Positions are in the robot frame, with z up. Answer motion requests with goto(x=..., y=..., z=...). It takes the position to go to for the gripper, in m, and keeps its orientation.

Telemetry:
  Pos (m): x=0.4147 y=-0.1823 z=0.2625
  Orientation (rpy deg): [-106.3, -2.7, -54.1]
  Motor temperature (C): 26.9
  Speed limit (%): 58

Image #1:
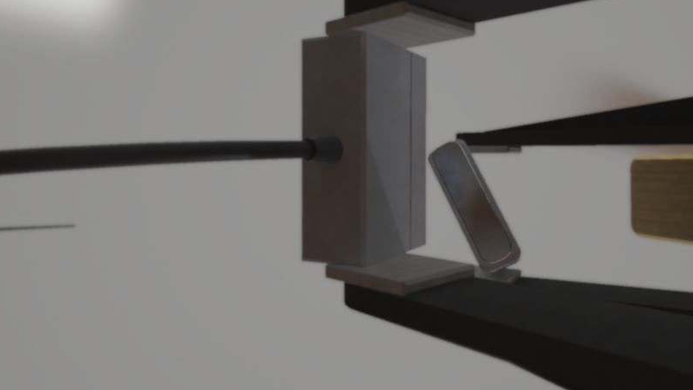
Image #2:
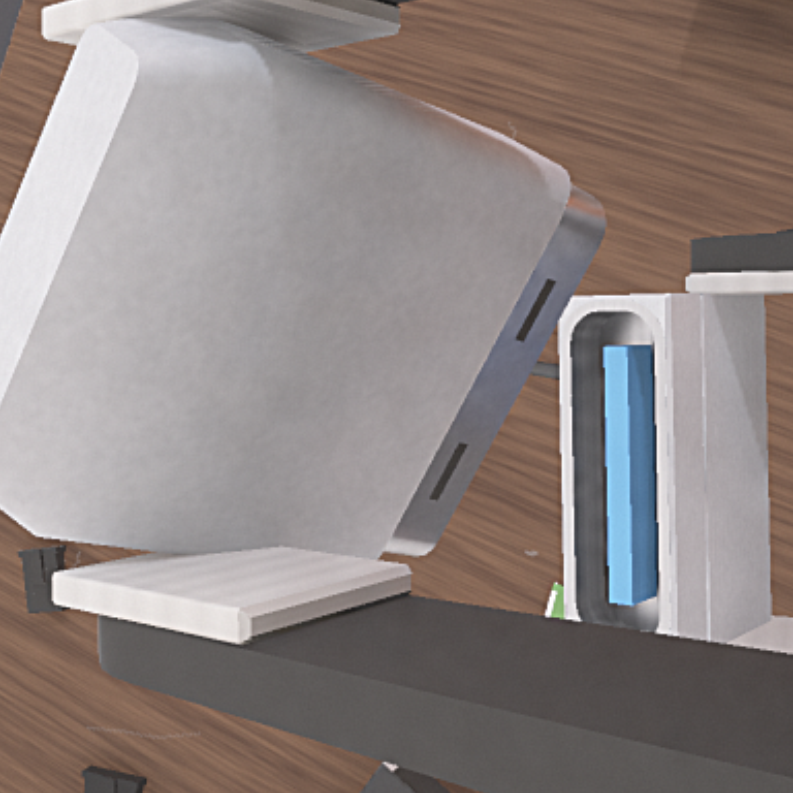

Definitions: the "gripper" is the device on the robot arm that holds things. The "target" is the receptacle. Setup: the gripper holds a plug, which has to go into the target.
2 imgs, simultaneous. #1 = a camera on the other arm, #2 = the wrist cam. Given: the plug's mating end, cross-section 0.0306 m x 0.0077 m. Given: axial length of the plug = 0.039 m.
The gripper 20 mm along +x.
goto(x=0.4347, y=-0.1823, z=0.2625)
